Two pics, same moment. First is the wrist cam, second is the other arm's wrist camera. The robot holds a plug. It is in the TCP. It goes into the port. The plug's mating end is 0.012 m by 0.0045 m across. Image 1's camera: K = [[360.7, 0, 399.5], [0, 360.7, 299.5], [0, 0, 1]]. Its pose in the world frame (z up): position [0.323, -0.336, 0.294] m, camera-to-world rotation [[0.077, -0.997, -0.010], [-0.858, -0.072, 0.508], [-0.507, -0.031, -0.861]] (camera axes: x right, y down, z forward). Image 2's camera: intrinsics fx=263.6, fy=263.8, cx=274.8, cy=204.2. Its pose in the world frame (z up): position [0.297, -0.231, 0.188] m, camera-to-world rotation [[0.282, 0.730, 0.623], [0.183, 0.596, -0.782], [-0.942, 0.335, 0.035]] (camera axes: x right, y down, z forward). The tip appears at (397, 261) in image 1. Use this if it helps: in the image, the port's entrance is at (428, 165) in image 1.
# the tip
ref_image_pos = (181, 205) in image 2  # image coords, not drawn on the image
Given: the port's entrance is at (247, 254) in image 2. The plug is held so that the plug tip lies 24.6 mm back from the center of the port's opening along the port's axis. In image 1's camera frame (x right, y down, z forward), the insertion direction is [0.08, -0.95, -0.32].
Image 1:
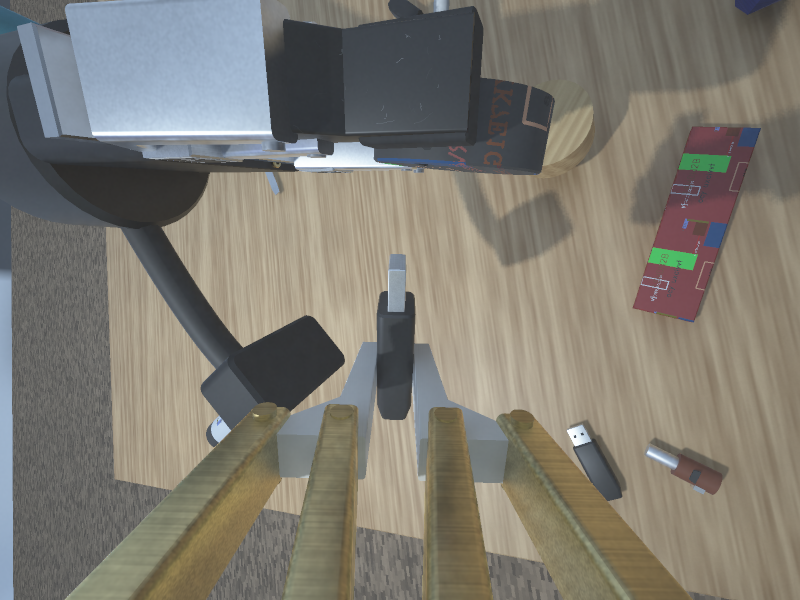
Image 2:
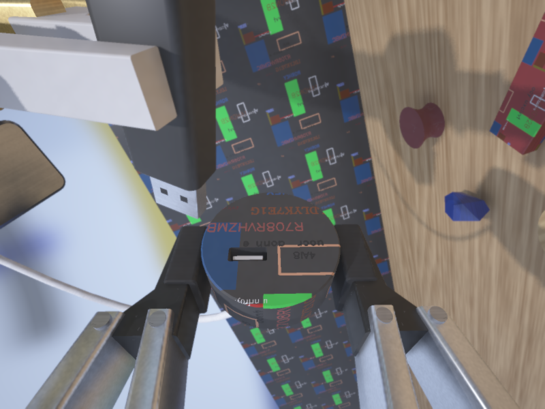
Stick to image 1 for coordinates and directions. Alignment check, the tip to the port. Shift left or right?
Right

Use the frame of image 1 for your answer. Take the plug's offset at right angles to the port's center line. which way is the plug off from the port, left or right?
left

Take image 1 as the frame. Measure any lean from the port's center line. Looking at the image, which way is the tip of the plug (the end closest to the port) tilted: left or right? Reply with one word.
left

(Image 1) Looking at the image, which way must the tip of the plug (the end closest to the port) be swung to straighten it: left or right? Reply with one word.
right

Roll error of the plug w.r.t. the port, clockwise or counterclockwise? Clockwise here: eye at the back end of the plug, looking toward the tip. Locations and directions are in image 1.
Clockwise

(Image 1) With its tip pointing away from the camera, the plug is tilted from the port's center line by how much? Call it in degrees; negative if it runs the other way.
-8.3

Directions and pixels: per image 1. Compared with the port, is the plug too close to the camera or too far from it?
Too close

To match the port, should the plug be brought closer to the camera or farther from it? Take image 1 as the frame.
Farther
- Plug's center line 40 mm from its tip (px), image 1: (394, 382)
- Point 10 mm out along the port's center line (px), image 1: (424, 202)
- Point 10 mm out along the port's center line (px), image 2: (245, 235)
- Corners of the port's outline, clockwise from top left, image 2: (229, 247), (267, 247), (267, 260), (227, 261)
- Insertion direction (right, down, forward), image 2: [-0.01, 0.69, 0.73]
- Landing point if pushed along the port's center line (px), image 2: (201, 257)
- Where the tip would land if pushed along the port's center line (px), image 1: (405, 161)
